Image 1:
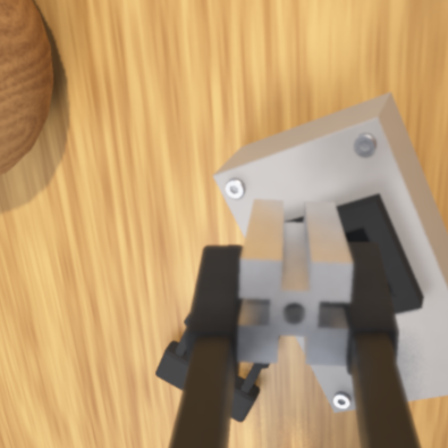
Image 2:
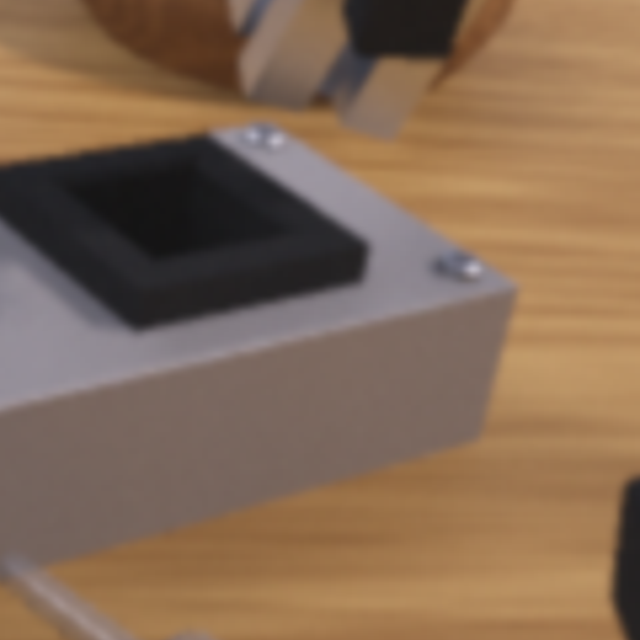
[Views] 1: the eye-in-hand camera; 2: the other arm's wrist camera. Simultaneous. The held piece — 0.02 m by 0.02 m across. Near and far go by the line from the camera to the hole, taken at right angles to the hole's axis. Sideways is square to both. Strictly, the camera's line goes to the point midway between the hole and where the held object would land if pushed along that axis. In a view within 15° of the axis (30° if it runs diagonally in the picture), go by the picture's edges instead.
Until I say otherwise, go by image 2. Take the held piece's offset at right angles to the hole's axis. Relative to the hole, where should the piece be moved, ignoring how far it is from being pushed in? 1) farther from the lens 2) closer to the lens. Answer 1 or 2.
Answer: 2
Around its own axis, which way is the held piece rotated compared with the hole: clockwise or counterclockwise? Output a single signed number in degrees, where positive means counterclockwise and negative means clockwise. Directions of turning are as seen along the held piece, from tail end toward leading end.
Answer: -26
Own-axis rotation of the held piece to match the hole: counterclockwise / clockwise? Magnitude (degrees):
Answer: 26° counterclockwise
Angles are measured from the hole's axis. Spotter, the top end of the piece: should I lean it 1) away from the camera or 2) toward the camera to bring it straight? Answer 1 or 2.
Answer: 1
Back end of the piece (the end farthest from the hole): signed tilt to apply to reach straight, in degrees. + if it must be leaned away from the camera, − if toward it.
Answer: 13°
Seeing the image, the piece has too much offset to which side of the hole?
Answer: The right
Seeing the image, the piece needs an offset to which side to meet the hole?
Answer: The left
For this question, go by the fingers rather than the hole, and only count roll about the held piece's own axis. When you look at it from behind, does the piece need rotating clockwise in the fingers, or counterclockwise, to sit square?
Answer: counterclockwise
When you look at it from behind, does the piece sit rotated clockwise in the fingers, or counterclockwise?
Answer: clockwise
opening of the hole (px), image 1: (342, 271)
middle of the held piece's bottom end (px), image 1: (292, 239)
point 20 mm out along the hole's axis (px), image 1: (325, 312)
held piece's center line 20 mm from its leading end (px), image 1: (292, 265)
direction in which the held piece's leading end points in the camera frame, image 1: [-0.03, -0.23, 0.97]
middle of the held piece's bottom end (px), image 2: (309, 68)
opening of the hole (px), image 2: (177, 204)
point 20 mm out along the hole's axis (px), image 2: (202, 50)
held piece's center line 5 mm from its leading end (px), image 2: (327, 38)
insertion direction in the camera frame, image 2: [-0.15, 0.86, 0.48]
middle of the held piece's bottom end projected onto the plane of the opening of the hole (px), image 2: (289, 175)
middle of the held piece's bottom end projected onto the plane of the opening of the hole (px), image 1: (307, 213)
